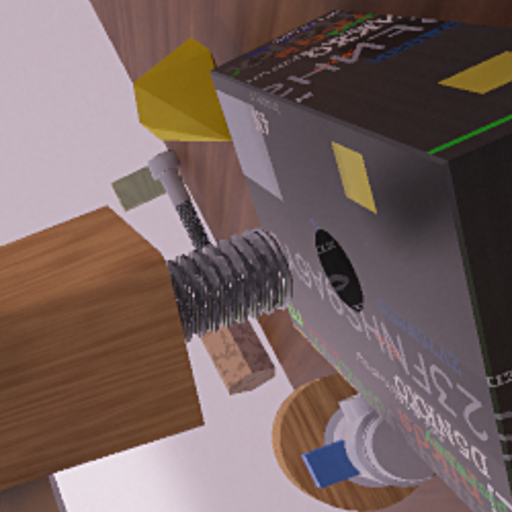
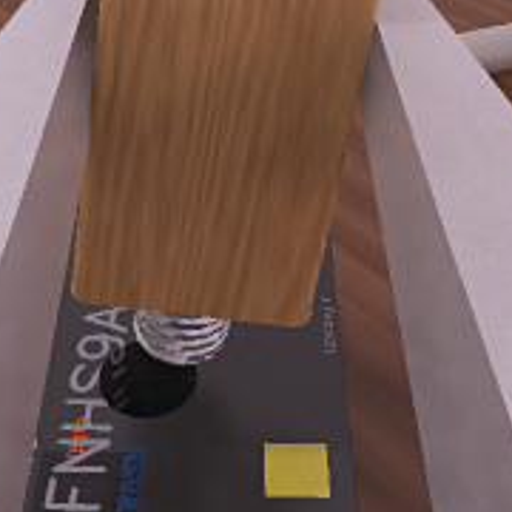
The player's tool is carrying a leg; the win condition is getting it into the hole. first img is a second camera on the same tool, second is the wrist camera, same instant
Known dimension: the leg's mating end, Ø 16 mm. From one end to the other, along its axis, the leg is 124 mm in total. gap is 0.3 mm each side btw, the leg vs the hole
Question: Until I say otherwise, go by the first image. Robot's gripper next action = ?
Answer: Tilt the leg's back end 4° toward the bottom of the picture and 9° to the far side, pivoting on its tip. Shift the leg 5 mm toward the bottom of the picture and 2 mm to the far side. Then slide it straight in.
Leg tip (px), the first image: [272, 267]
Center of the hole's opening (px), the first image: [338, 270]
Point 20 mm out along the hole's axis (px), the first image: [231, 315]
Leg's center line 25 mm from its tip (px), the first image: [141, 313]
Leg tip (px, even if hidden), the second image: [180, 326]
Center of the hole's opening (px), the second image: [148, 377]
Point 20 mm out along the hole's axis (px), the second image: [144, 284]
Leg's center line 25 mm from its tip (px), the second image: [198, 215]
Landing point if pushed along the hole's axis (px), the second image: [182, 373]
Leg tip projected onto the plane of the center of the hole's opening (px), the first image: [328, 242]
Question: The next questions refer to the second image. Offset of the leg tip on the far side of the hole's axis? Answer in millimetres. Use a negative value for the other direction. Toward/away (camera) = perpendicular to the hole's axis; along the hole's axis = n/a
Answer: 0
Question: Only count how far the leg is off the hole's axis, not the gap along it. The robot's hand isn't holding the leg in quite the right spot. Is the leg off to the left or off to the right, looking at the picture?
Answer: It's off to the right.
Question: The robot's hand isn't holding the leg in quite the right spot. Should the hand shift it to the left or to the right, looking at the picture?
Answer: It should shift it to the left.
